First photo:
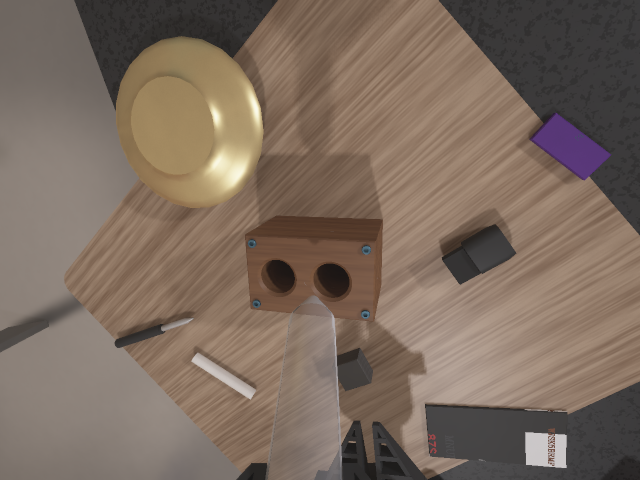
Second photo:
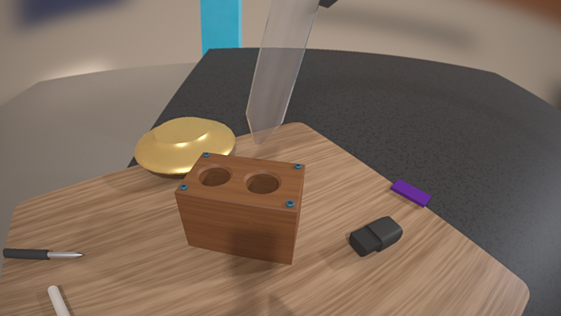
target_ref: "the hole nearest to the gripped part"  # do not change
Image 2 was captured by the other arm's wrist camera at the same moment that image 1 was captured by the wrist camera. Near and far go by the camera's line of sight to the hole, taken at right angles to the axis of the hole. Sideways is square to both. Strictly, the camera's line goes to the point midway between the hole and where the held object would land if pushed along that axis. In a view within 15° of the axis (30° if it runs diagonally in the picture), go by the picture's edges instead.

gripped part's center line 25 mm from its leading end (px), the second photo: [265, 110]
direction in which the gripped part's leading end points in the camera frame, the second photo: [-0.24, 0.73, 0.65]
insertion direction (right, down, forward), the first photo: [0.23, -0.26, 0.94]
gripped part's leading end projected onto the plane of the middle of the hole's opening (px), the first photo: [325, 278]
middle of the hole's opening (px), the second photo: [262, 181]
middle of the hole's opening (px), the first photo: [330, 282]
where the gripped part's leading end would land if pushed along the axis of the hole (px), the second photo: [258, 179]

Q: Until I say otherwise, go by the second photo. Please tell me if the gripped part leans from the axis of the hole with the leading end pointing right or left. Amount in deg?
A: 11° left

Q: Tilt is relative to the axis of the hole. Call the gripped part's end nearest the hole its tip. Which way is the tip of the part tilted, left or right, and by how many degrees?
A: Left, 11 degrees
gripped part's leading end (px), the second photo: [258, 141]
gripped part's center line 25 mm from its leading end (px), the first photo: [311, 327]
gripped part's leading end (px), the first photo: [313, 299]

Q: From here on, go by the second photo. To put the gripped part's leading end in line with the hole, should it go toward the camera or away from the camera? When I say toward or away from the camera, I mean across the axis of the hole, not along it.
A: toward

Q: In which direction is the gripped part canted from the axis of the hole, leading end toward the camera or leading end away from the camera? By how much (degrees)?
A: 10° away

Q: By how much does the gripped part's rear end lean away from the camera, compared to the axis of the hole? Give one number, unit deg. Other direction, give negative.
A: -10
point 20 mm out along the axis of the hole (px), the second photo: [262, 158]
